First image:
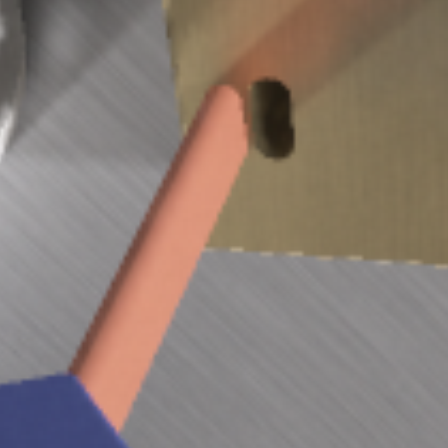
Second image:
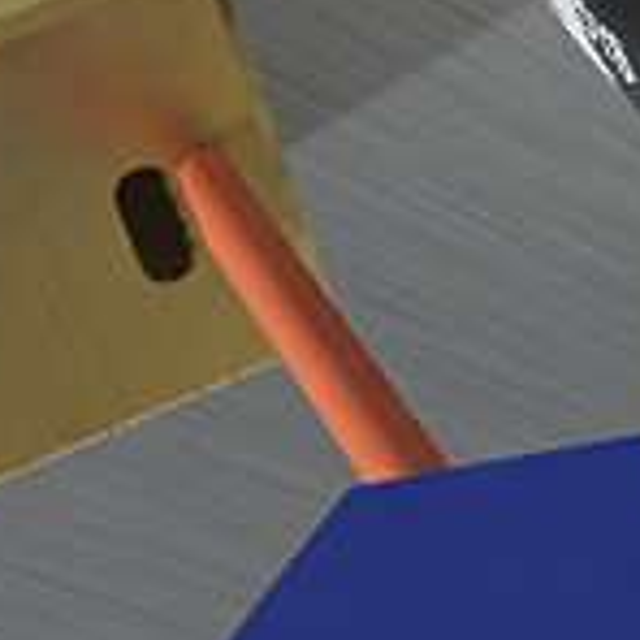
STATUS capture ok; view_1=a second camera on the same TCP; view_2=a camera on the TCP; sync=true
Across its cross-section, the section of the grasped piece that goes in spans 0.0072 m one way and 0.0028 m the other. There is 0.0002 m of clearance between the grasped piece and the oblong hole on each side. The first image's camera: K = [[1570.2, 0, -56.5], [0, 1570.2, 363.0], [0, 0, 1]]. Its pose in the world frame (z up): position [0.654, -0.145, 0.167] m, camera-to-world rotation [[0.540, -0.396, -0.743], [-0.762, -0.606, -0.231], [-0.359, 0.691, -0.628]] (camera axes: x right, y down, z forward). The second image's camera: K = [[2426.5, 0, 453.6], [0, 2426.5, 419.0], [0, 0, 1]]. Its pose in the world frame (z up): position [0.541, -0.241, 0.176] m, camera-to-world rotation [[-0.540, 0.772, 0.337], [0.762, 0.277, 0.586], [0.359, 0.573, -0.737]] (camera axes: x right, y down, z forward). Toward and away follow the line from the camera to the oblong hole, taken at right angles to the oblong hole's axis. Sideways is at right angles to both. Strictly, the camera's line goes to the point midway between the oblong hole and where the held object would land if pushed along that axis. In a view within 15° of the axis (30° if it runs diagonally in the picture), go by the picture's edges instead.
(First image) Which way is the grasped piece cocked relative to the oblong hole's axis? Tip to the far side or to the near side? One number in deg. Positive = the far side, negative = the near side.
-2.3
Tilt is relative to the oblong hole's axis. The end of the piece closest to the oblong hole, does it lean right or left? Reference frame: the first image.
It leans right.
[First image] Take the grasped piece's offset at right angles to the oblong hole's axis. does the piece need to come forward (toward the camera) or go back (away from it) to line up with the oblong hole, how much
forward, 1.4 mm
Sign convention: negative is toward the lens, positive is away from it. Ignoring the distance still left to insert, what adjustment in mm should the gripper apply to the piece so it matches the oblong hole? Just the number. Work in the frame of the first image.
-1.4
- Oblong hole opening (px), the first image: x=271, y=119
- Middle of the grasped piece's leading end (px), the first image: x=227, y=120
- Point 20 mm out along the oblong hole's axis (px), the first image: x=206, y=291
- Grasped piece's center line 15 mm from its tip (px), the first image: x=167, y=247
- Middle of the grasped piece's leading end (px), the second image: x=216, y=202
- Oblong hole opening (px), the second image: x=156, y=225
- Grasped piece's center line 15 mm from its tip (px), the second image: x=317, y=347
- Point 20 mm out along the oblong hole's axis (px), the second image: x=270, y=444
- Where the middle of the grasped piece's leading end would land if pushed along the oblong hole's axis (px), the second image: x=215, y=199
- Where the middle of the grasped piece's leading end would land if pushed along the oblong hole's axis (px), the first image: x=228, y=118
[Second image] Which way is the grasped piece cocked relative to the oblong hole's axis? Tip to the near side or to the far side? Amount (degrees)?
1.0° to the far side
